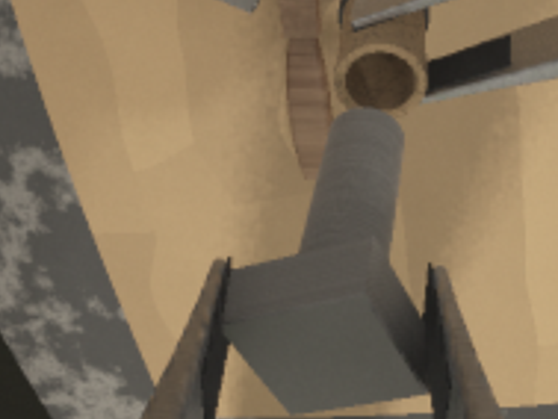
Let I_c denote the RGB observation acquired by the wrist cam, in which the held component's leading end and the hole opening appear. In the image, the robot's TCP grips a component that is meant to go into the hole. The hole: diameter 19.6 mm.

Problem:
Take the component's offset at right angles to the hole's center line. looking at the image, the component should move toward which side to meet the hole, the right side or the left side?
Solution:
the right side
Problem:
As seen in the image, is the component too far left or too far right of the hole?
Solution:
Too far left
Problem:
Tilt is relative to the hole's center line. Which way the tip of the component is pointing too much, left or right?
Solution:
It points too much to the right.
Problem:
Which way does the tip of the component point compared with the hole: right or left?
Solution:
Right
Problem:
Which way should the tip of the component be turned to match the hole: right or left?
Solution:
Left
